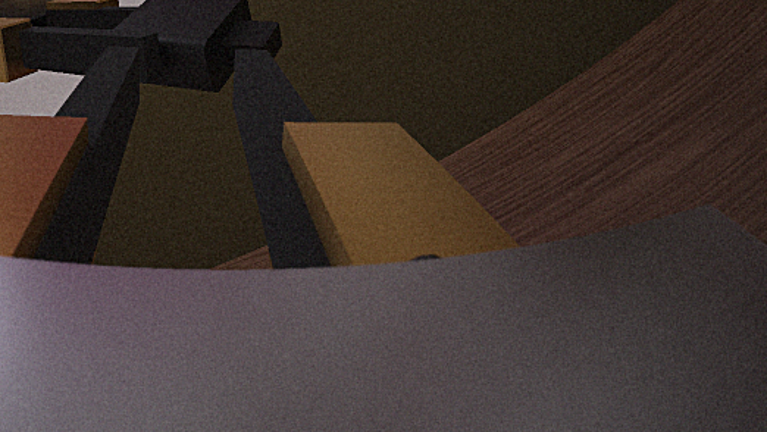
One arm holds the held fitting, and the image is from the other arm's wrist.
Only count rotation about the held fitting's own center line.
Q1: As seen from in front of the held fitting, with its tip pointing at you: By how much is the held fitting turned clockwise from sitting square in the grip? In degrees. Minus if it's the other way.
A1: -20

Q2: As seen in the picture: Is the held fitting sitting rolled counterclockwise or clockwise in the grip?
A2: counterclockwise

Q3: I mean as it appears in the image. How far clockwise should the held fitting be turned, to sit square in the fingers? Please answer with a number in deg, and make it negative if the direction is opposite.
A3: 20

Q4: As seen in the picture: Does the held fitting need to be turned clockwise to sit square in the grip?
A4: yes
